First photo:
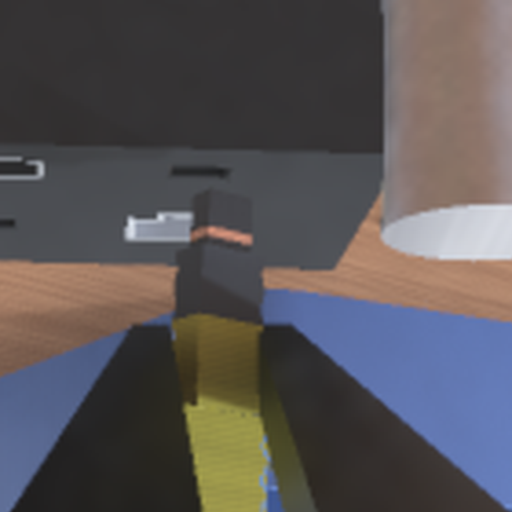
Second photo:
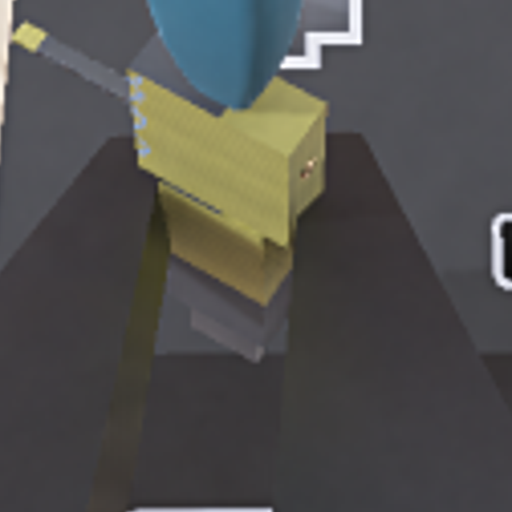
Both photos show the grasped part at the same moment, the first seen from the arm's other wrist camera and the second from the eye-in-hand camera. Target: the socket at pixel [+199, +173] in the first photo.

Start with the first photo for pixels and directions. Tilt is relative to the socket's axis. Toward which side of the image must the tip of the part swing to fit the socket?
Left

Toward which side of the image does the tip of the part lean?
Right

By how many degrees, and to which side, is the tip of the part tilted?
2° to the right

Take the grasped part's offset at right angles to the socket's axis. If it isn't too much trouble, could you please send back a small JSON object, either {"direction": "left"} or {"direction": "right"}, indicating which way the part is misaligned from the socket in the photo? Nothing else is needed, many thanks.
{"direction": "right"}

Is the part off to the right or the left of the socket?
It's off to the right.

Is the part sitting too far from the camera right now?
No

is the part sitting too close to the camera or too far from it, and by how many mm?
too close to the camera, 8.1 mm

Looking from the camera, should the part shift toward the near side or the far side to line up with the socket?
Far side
